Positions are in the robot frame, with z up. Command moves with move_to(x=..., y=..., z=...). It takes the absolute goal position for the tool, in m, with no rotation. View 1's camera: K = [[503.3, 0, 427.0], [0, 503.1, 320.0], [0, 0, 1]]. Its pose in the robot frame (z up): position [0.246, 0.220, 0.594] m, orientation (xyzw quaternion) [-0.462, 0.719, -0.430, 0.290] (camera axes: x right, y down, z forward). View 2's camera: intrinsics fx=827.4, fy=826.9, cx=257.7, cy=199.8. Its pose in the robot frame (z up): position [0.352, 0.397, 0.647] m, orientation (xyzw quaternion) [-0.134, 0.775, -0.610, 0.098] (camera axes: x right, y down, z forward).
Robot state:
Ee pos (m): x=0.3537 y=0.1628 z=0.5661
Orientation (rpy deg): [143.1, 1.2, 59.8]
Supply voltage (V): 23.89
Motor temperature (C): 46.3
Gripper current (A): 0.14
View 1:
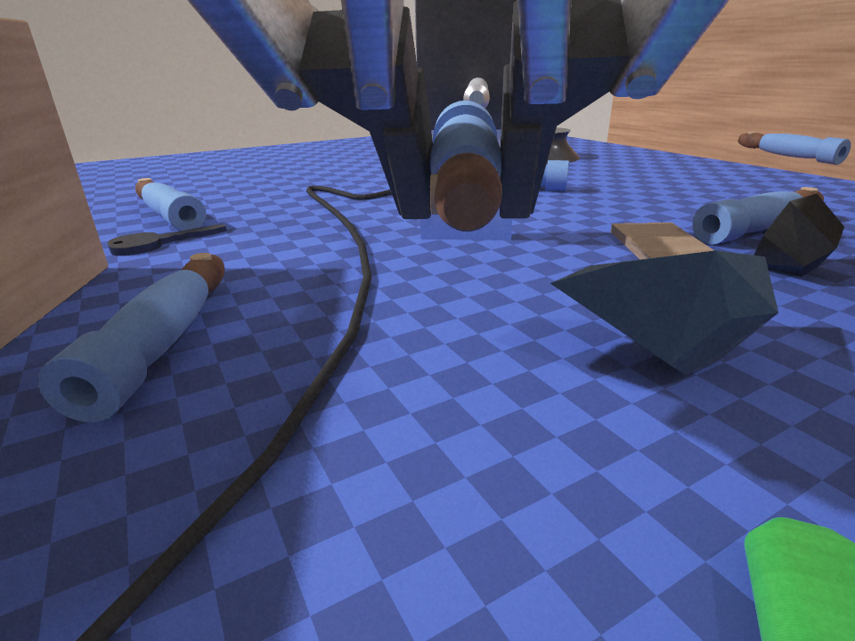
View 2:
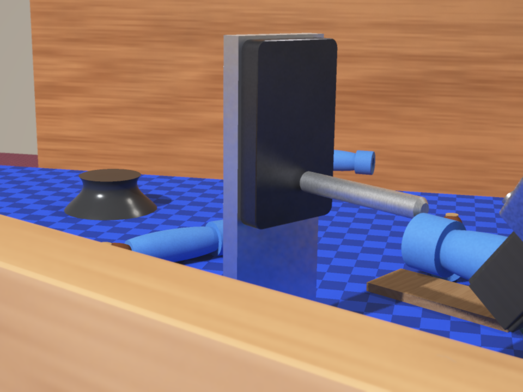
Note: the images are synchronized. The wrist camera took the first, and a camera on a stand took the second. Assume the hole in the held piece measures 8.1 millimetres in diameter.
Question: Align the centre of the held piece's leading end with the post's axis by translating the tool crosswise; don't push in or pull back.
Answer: move_to(x=0.3521, y=0.1600, z=0.5753)
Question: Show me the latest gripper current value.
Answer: 0.14 A
